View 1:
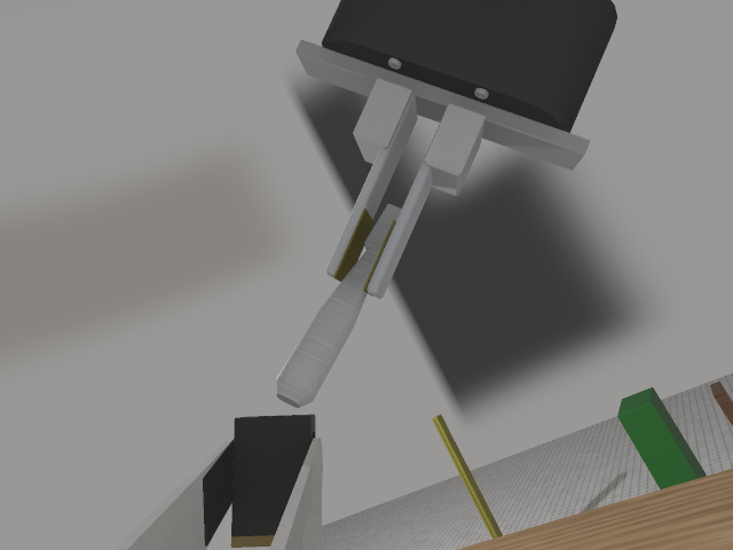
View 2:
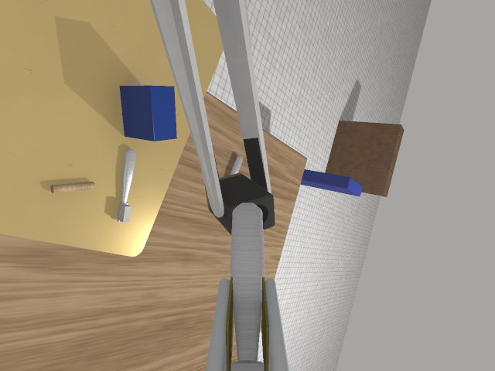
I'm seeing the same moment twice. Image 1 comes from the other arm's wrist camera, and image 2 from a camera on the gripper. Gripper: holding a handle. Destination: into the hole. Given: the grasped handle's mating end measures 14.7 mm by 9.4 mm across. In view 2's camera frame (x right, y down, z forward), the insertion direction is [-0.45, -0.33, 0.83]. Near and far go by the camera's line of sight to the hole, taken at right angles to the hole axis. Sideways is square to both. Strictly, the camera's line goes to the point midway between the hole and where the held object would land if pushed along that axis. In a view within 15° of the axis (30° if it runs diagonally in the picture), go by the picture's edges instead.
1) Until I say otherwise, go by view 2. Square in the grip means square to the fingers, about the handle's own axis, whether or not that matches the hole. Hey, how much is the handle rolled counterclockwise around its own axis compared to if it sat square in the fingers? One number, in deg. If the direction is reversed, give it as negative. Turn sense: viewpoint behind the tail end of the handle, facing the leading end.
0

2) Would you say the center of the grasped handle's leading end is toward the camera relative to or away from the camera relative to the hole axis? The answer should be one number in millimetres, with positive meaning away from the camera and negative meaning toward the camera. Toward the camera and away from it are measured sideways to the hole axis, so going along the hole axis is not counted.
-11.3

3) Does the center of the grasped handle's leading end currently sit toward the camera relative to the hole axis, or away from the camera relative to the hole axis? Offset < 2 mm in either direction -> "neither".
toward

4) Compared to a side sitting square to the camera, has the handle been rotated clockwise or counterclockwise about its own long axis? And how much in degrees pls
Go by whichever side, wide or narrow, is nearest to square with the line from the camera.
0°
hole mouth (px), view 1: (276, 416)
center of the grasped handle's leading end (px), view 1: (287, 401)
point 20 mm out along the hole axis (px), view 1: (277, 358)
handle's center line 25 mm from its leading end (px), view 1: (322, 341)
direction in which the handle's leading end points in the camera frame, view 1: [-0.42, 0.73, -0.54]
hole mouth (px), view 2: (253, 216)
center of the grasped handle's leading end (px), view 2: (247, 206)
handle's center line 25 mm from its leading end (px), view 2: (247, 248)
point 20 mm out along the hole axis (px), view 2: (273, 234)
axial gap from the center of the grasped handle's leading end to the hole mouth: 4.9 mm
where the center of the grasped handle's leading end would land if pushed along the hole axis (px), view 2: (243, 202)
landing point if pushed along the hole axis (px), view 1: (287, 416)

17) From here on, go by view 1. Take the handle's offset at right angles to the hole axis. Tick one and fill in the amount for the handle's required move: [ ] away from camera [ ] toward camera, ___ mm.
Away from camera, 10.8 mm

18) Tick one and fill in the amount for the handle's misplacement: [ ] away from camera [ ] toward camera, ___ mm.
Toward camera, 10.8 mm
